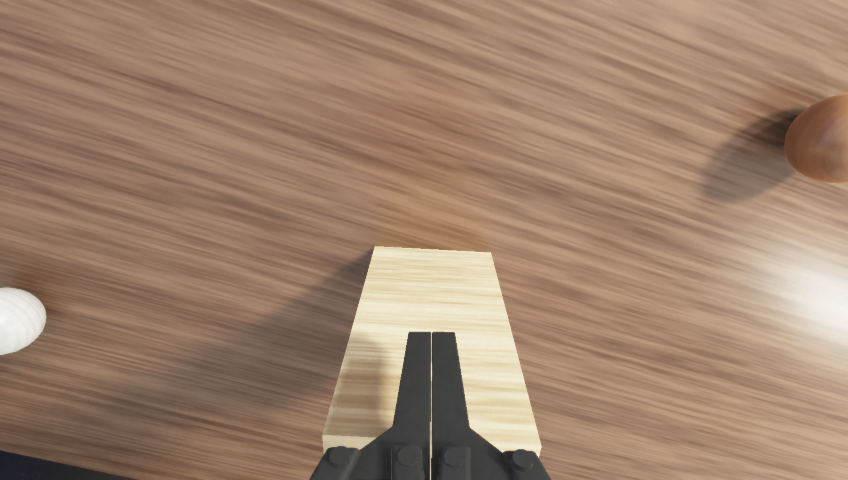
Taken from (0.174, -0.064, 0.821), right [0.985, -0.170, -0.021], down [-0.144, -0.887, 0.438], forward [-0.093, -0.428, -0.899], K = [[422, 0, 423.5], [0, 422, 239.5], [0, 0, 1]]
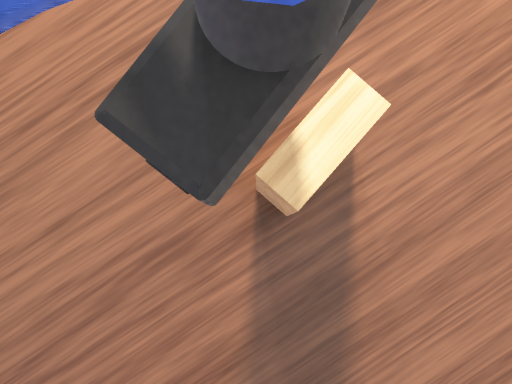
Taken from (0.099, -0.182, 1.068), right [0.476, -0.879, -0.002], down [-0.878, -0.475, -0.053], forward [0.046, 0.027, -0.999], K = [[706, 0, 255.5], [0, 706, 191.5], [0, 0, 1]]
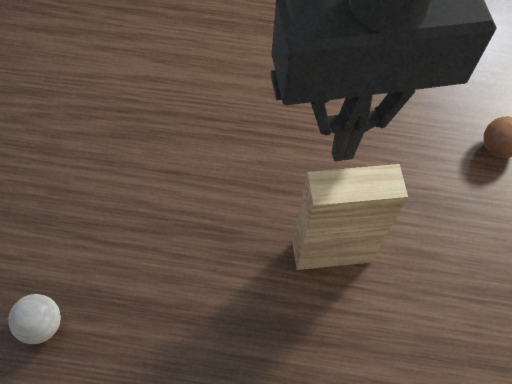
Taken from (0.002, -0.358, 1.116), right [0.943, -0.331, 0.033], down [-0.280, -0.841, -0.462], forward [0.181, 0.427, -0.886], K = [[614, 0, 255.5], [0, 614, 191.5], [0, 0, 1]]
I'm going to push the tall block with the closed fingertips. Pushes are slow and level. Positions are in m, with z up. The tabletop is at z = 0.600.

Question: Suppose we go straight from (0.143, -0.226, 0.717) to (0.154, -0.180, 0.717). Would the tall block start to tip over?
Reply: Yes.
